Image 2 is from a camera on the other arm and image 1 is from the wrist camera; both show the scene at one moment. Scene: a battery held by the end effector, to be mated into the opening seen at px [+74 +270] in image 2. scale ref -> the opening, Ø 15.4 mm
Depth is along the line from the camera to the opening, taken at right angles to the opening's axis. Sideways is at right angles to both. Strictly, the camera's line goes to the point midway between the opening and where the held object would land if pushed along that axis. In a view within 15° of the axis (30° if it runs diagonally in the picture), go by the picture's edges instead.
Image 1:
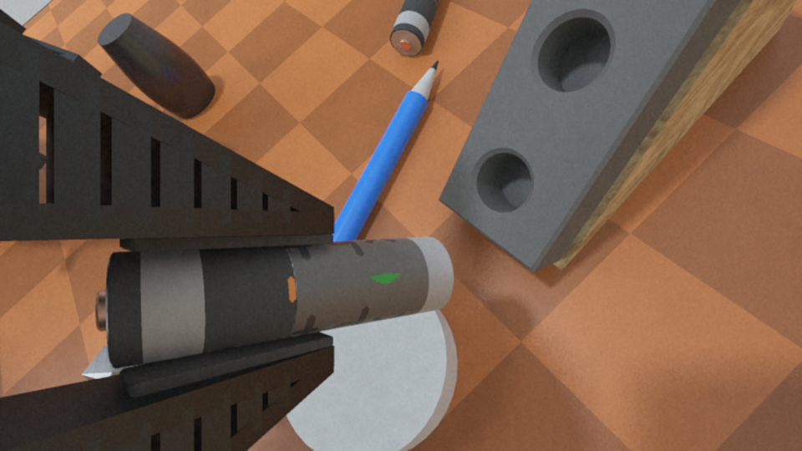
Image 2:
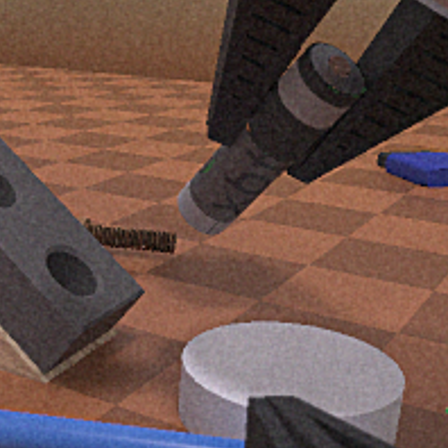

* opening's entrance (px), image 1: (500, 183)
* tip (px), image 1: (430, 273)
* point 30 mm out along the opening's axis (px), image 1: (426, 188)
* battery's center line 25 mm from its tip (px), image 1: (306, 287)
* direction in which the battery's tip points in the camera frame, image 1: [0.84, -0.02, 0.55]
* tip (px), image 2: (201, 211)
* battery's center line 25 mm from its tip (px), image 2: (262, 147)
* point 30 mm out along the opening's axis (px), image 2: (140, 189)
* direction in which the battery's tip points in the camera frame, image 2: [-0.41, 0.48, 0.77]
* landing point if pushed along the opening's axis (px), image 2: (127, 294)
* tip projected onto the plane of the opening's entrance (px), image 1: (509, 247)

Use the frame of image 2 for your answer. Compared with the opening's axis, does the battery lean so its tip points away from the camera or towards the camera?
away

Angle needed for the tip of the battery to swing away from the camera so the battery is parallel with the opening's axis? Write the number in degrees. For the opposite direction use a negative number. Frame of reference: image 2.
-15

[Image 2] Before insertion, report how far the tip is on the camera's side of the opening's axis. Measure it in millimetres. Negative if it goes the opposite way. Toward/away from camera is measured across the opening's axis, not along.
-8

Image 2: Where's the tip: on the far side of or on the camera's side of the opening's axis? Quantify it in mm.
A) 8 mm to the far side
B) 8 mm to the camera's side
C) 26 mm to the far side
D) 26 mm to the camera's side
A

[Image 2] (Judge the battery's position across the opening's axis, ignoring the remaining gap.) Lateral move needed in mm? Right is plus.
-15 mm
